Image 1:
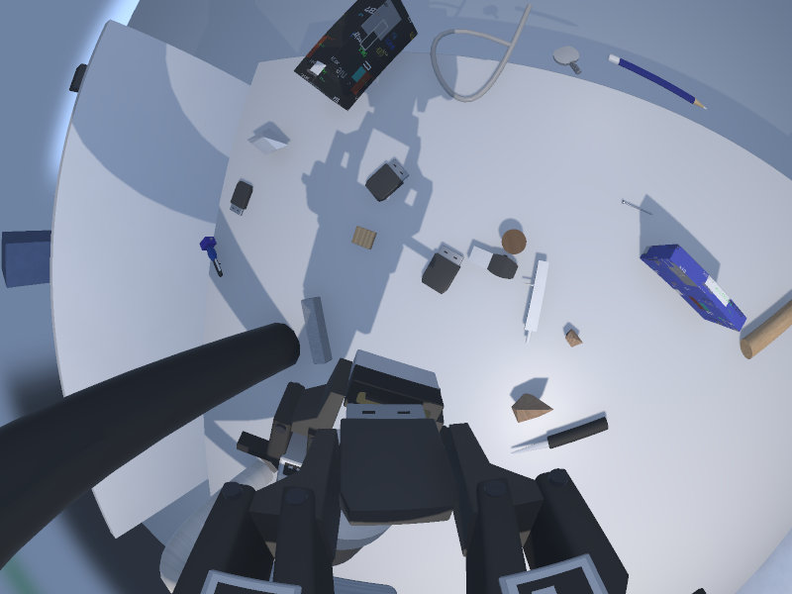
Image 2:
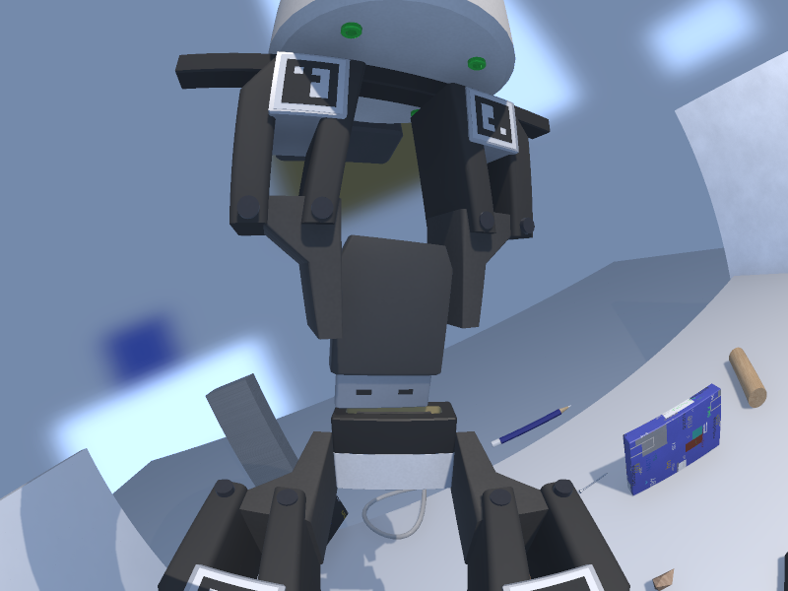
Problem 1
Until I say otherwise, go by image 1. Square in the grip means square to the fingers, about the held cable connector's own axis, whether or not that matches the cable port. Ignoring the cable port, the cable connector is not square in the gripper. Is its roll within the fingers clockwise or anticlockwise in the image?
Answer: Clockwise
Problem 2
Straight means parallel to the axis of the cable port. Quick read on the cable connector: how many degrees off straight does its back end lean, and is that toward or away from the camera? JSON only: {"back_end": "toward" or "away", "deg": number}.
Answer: {"back_end": "away", "deg": 2.0}
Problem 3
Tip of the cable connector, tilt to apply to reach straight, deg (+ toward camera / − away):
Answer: -2.0°
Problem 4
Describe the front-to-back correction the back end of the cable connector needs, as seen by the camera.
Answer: Leaning toward the camera
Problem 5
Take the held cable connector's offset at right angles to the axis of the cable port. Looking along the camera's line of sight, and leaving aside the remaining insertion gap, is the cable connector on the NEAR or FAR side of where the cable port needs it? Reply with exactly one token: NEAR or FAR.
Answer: NEAR
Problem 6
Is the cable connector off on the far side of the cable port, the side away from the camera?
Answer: No
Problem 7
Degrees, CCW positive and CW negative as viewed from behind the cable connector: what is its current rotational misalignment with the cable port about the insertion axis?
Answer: 15.1°
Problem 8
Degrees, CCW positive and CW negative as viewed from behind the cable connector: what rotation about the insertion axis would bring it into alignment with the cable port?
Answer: -15.1°
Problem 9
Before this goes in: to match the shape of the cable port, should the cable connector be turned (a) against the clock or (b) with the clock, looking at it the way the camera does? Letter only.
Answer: b
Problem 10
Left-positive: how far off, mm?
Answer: 3.3 mm
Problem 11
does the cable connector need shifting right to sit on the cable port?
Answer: yes
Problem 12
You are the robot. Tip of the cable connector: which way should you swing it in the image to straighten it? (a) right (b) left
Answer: a
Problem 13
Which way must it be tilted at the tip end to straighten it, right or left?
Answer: right
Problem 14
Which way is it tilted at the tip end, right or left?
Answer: left
